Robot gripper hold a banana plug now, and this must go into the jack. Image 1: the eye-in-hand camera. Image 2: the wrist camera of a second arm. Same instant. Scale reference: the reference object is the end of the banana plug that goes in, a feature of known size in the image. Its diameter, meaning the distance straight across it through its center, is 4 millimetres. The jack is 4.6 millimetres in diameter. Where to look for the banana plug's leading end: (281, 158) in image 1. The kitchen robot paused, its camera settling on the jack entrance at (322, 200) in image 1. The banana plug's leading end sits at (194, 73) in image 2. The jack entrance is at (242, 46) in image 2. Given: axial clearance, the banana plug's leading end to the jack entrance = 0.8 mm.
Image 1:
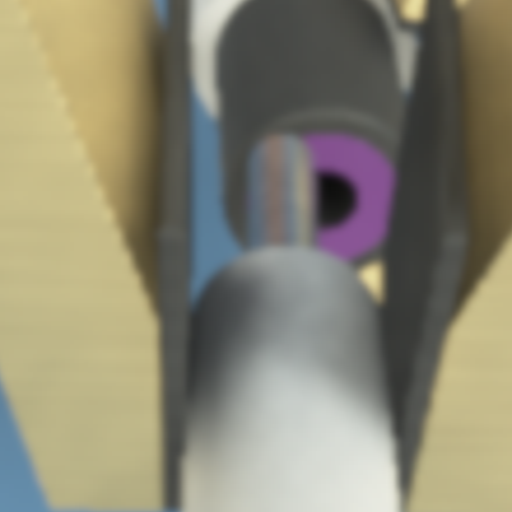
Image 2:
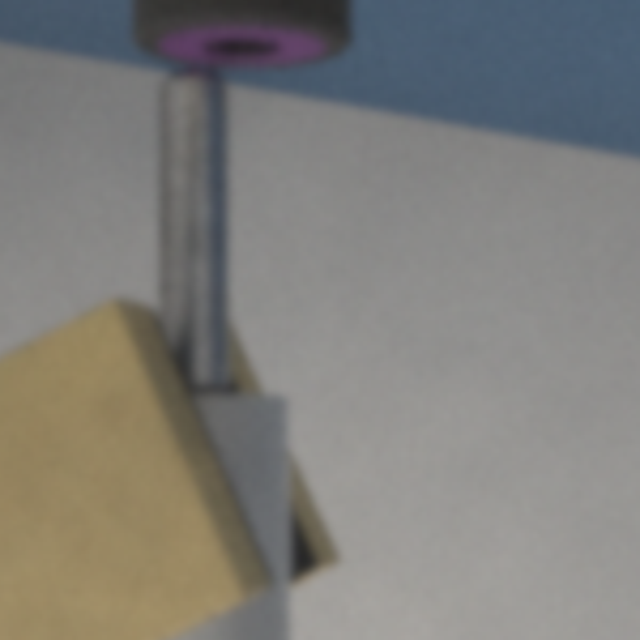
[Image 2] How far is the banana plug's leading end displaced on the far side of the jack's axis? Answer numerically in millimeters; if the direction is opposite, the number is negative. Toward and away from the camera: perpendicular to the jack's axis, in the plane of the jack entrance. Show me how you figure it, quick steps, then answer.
Image 2: leading end at (194, 73), jack at (242, 46)
Image 1: leading end at (281, 158), jack at (322, 200)
Let g be the gap along the axis, d the offset away from image 2's camera, and s the offset to the right in image 2
s ≈ -2.8 mm
In image 2 it looks 1.6 mm out along the axis: 0.97 g + 0.22 d = 1.6
In image 1 it looks -2.2 mm across the axis (right is positive): -0.91 d - 0.4 s = -2.2
Solving: g = 0.8 mm, d = 3.6 mm
Answer: 3.6
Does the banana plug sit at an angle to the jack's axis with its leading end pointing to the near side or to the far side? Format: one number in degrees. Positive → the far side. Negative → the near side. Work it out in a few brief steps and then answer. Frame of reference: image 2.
If it were straight, the banana plug would be seen about 78° from end-on
It's seen about 80° from end-on
Its rear end leans 80 - 78 = 2° to the far side, so its leading end points to the near side
Answer: -2
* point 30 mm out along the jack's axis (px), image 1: (363, 507)
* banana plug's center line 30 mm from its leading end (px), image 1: (289, 464)
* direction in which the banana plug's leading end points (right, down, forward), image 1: [0.02, -0.61, 0.79]
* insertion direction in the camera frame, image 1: [-0.02, -0.61, 0.79]
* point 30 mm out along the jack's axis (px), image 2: (239, 621)
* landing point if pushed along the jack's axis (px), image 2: (194, 59)
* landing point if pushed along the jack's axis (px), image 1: (281, 151)
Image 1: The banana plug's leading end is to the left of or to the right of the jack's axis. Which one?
left
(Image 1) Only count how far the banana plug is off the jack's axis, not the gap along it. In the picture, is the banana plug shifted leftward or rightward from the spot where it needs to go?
It's shifted leftward.
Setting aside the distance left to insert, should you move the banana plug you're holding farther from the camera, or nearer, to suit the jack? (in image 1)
Farther
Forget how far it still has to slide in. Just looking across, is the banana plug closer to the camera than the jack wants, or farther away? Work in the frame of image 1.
closer
